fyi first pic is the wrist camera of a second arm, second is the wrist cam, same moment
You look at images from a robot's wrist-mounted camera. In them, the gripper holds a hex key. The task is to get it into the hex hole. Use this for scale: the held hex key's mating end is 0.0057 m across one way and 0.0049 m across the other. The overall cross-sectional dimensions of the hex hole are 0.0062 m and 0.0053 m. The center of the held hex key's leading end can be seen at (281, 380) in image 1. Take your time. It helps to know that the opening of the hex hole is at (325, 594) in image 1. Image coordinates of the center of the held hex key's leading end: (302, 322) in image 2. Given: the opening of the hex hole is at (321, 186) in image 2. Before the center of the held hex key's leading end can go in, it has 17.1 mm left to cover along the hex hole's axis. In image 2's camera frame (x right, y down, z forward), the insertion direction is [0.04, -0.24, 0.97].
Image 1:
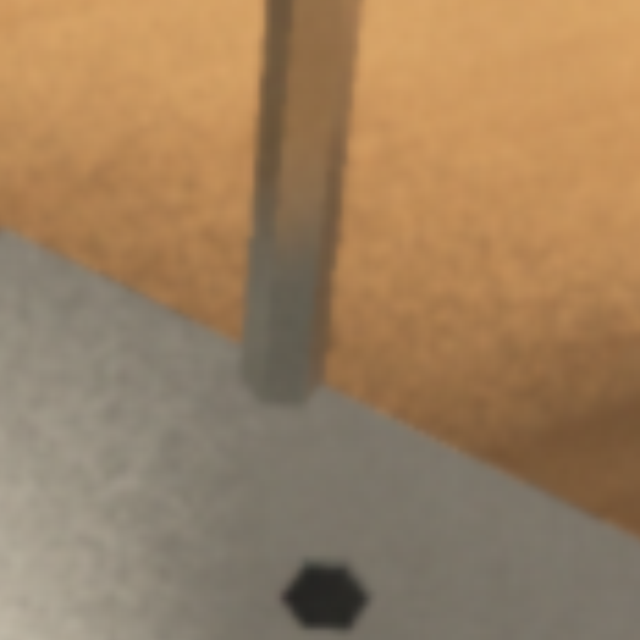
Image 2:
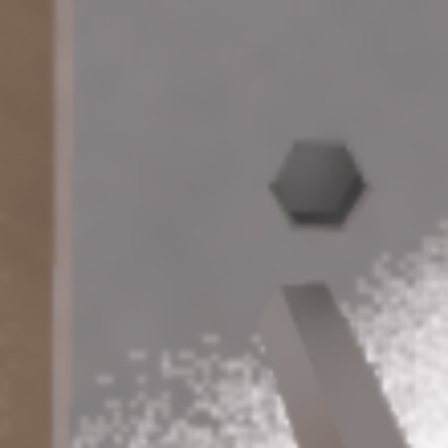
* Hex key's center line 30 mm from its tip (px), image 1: (309, 56)
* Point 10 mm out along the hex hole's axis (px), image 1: (335, 507)
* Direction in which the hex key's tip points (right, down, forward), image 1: [-0.05, 0.69, 0.72]
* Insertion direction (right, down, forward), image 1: [-0.05, 0.69, 0.72]
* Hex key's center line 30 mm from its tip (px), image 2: (346, 427)
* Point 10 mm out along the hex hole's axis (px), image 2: (334, 208)
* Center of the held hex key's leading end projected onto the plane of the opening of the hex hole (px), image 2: (283, 276)
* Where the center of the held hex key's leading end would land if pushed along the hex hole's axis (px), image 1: (268, 533)
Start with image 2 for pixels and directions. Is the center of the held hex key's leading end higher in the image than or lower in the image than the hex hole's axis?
Lower
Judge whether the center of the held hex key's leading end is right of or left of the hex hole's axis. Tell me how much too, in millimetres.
Left, 2 mm
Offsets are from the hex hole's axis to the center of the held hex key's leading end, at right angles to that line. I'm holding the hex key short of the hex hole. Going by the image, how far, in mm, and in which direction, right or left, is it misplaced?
2 mm, left
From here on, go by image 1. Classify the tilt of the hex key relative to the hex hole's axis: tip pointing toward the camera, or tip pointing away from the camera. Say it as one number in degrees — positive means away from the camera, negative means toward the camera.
0.0
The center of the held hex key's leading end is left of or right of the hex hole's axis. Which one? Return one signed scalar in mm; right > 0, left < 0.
-4
